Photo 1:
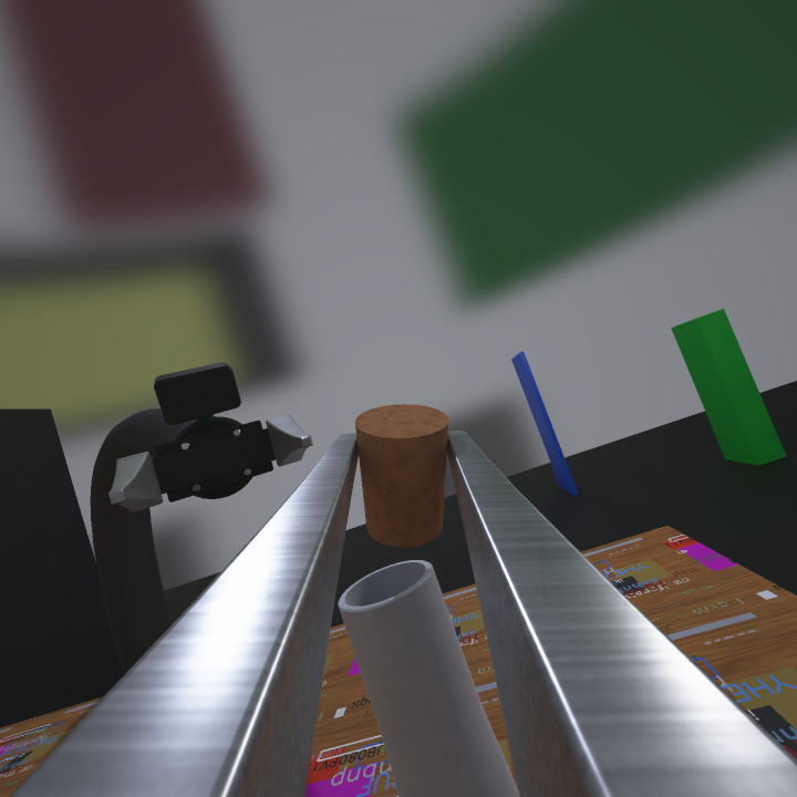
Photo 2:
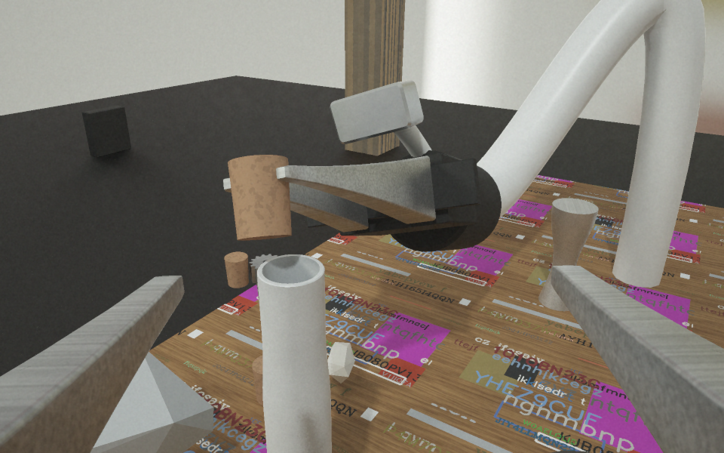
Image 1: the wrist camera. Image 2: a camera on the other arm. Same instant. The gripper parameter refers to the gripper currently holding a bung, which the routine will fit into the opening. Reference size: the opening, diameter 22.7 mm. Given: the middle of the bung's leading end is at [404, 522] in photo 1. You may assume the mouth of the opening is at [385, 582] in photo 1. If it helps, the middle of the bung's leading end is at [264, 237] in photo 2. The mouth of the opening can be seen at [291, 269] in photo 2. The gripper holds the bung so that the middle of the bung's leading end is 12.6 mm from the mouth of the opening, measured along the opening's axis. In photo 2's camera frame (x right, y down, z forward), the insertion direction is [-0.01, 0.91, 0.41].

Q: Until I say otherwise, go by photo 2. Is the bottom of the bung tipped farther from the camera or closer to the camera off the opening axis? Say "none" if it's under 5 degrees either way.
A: Closer
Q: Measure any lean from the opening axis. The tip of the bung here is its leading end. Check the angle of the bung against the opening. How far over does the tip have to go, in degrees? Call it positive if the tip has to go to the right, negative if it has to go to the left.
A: -2°
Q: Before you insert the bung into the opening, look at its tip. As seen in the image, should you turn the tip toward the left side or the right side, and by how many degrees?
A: The left side, 2 degrees
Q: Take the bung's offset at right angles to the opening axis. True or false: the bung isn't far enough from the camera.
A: False
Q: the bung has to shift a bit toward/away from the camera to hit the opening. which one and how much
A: toward, 4 mm
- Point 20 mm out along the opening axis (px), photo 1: [360, 510]
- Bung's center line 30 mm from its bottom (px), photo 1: [401, 419]
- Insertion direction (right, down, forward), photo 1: [0.34, 0.94, -0.07]
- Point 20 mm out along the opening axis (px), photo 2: [288, 222]
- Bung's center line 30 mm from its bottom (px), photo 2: [258, 161]
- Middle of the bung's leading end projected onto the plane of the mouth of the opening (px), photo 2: [266, 266]
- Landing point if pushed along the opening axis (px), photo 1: [420, 567]
